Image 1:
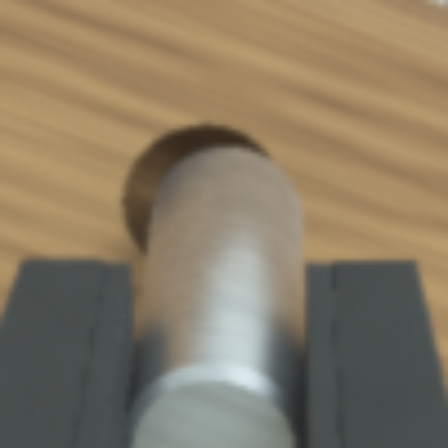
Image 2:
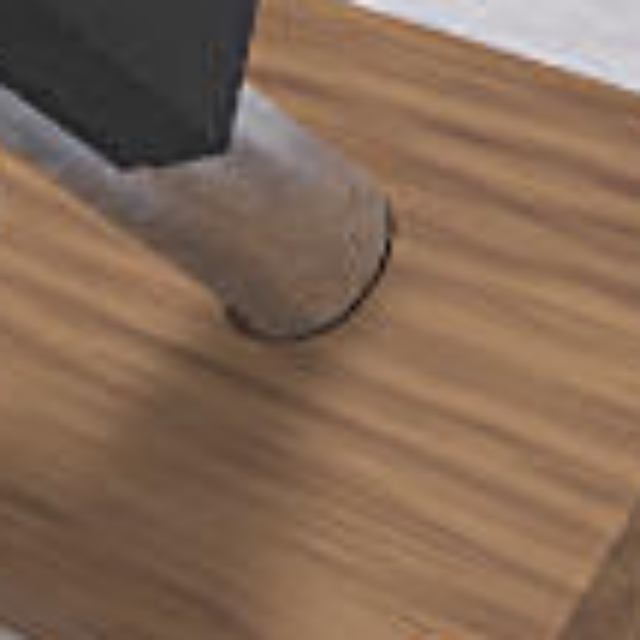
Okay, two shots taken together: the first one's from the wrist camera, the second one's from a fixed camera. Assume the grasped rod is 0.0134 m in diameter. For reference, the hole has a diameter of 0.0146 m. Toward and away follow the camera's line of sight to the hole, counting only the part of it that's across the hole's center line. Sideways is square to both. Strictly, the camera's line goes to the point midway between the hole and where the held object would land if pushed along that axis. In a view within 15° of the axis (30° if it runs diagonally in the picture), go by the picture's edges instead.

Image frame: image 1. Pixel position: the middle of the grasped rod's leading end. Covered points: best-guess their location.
x=227, y=213
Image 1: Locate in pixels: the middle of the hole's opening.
x=202, y=200
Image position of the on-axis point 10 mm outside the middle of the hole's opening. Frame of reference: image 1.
x=214, y=241
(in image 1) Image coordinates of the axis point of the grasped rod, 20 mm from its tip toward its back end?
x=222, y=309
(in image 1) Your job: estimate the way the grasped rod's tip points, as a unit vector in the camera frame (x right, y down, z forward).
[0.00, -0.38, 0.93]
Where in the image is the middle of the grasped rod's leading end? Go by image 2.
x=321, y=257
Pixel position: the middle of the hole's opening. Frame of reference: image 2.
x=305, y=255
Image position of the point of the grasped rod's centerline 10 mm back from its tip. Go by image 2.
x=235, y=194
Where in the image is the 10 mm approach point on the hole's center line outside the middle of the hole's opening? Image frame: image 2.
x=235, y=185
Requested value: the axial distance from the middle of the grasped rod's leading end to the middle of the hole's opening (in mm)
1.0
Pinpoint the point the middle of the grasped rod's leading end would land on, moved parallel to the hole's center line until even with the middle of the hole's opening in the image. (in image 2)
x=327, y=264
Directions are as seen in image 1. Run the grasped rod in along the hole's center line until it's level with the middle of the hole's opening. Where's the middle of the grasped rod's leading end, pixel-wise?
x=226, y=209
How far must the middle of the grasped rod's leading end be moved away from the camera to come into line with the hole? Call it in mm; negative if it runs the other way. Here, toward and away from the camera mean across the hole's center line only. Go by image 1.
-1.5
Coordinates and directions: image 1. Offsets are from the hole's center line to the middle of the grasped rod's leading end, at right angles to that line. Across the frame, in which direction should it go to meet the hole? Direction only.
left
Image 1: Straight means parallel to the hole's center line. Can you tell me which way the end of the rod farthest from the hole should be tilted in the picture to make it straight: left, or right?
Right
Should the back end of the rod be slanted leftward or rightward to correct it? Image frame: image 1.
It should be slanted rightward.
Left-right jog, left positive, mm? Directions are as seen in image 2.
0.7 mm
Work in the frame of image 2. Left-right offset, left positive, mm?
-0.7 mm
